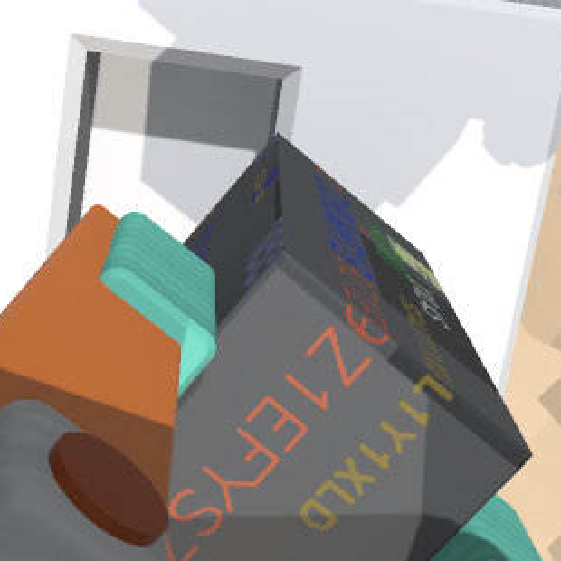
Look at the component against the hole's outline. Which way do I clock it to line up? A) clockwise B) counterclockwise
B
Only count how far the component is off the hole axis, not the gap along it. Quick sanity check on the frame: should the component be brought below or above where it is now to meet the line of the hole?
Above
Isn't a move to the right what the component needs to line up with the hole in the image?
No
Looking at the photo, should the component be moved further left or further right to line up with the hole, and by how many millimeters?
Further left, 11.2 mm
